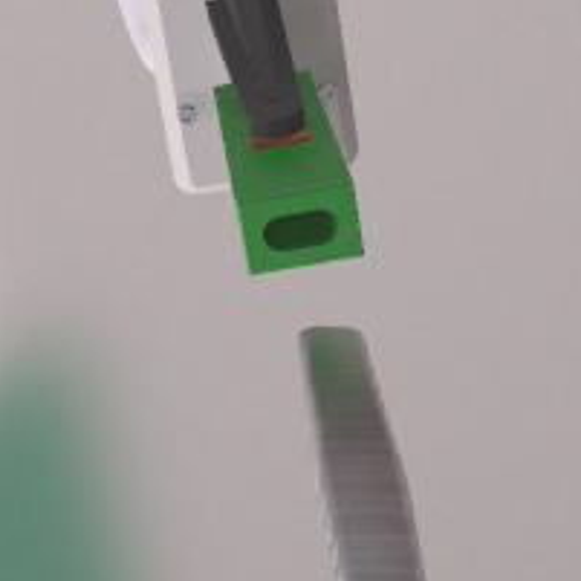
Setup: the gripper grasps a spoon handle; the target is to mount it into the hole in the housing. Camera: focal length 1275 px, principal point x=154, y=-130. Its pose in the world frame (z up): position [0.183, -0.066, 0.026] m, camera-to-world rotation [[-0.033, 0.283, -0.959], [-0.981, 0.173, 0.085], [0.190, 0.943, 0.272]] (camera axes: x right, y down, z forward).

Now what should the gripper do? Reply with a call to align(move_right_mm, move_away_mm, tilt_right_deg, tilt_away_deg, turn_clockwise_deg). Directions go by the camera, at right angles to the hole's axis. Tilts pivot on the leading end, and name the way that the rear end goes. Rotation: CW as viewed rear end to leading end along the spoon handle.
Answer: align(0.1, -1.7, 1, 18, -9)
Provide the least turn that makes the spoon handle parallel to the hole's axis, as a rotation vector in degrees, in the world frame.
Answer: [-1, -18, -3]
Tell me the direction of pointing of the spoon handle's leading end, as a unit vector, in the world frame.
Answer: [-0.94, 0.02, 0.35]
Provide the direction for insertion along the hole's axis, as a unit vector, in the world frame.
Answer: [-1.00, 0.08, 0.05]
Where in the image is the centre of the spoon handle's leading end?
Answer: x=329, y=333
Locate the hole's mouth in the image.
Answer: x=300, y=230
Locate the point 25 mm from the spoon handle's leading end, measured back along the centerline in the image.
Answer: x=340, y=387
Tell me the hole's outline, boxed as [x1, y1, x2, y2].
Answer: [263, 209, 338, 251]
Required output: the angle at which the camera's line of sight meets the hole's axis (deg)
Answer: 30
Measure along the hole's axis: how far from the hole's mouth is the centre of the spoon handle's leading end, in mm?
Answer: 28.1 mm
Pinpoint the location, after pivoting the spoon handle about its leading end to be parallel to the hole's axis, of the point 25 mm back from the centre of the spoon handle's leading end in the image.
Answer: x=360, y=442
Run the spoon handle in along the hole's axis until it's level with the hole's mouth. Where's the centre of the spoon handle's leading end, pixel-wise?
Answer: x=302, y=239
